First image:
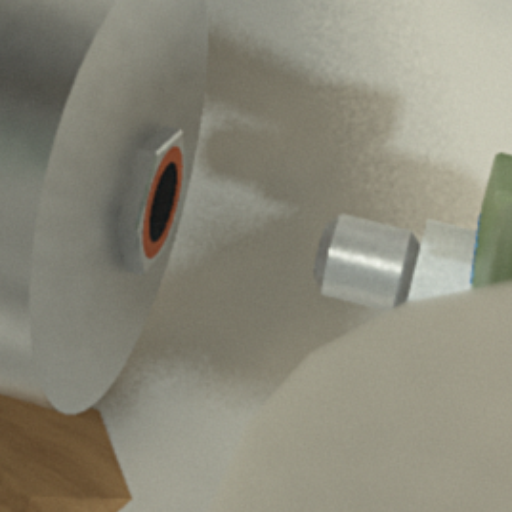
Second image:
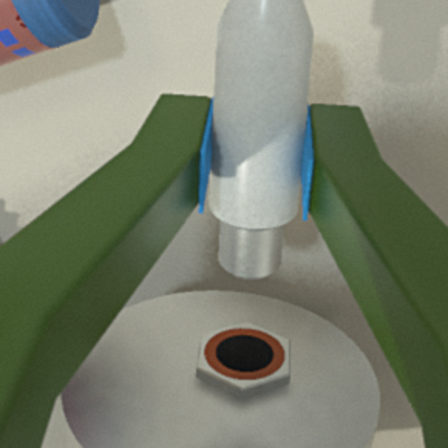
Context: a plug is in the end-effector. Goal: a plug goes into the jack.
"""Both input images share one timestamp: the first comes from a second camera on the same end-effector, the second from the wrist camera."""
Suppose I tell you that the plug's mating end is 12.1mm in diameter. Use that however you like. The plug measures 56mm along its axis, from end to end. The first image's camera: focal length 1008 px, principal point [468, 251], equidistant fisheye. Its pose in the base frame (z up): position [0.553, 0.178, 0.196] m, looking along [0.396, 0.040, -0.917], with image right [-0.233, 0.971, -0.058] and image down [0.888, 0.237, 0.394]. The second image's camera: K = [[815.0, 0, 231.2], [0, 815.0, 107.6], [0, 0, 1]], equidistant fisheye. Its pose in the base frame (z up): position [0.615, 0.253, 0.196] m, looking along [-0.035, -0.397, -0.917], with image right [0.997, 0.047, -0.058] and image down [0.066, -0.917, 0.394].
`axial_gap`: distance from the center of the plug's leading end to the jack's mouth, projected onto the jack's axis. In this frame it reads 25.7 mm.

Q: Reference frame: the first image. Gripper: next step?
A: Shift the plug 1.5 mm up in the image and 3.9 mm farther from the camera. Then slide it straight in.
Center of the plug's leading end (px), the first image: [320, 251]
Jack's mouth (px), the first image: [163, 202]
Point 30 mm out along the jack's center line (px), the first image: [353, 249]
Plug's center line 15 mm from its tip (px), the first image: [420, 275]
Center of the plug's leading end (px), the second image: [249, 267]
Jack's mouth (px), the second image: [244, 353]
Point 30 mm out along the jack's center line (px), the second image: [253, 237]
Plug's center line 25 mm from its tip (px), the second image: [257, 152]
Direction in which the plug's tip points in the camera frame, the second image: [-0.05, 0.92, 0.40]
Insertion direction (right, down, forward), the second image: [-0.05, 0.92, 0.40]
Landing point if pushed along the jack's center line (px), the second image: [242, 365]
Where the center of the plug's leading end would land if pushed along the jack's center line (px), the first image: [154, 210]
